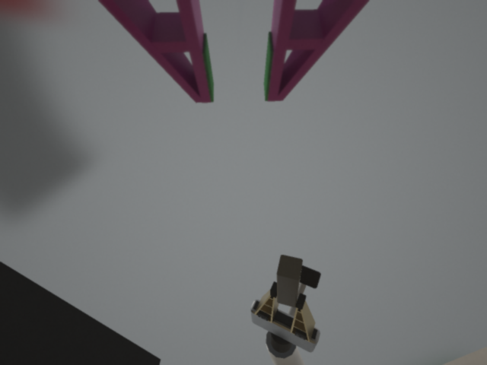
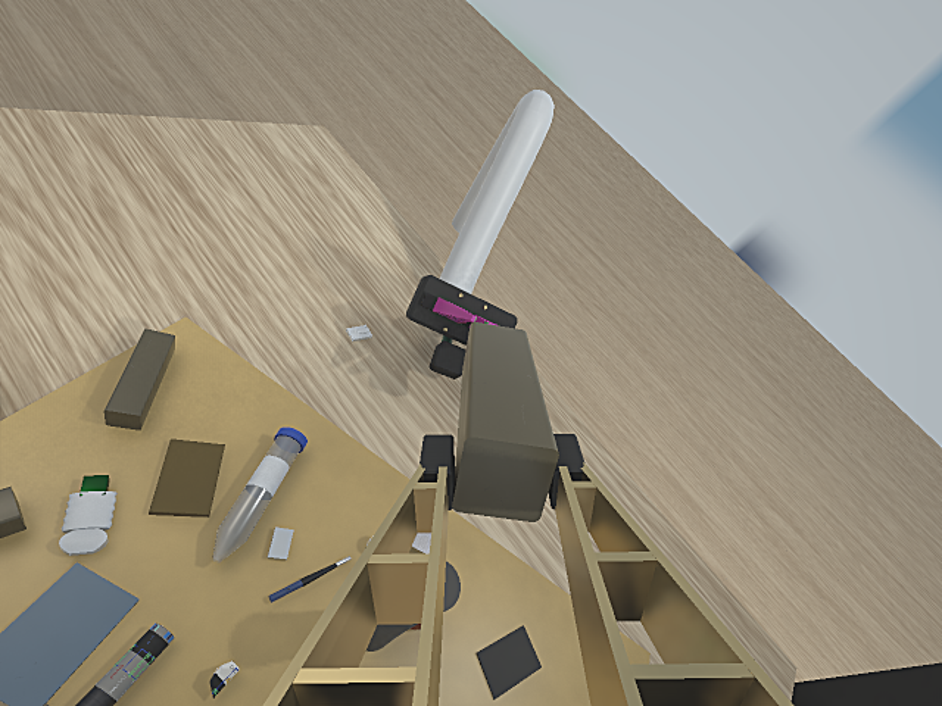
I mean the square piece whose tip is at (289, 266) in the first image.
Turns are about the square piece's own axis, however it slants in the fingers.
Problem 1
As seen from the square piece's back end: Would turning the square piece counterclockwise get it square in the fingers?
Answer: Yes
